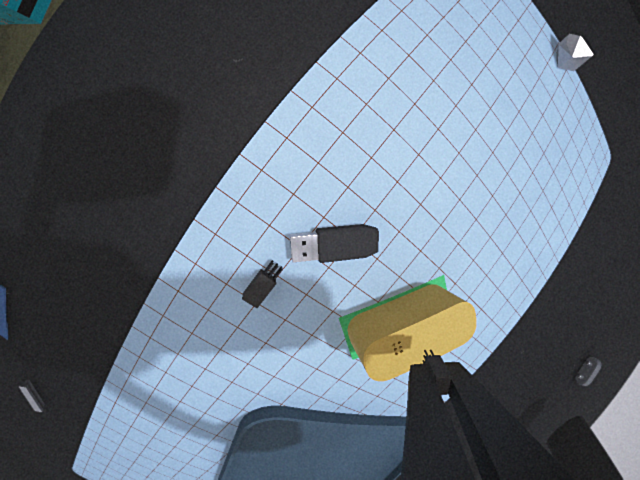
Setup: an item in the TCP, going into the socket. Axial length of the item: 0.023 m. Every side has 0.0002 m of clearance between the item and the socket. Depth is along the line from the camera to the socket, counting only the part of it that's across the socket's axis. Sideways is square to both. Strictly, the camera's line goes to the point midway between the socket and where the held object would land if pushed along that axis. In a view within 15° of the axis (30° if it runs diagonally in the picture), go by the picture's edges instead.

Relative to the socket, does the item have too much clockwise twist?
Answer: Yes.
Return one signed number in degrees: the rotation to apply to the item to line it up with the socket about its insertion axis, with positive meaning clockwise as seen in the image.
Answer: -18
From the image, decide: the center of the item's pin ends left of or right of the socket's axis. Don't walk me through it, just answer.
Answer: Right
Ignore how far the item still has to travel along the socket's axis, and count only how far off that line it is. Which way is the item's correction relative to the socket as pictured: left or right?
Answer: Left
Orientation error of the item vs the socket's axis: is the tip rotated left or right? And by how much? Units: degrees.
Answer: 9° right
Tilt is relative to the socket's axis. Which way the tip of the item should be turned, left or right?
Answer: It should be turned to the left.
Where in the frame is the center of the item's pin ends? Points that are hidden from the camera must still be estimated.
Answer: (427, 355)
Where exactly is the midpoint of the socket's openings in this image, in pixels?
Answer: (397, 348)
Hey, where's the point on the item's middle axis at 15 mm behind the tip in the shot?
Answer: (436, 375)
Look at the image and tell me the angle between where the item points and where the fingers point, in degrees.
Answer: 1
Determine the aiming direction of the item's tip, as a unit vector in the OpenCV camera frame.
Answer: [0.08, -0.17, 0.98]
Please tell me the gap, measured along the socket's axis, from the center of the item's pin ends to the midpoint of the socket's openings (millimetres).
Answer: 12
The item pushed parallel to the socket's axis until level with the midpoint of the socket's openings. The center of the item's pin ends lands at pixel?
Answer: (415, 343)
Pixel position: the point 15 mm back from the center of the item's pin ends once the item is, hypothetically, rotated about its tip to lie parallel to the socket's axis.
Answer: (443, 373)
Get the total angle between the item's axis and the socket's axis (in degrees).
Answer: 12
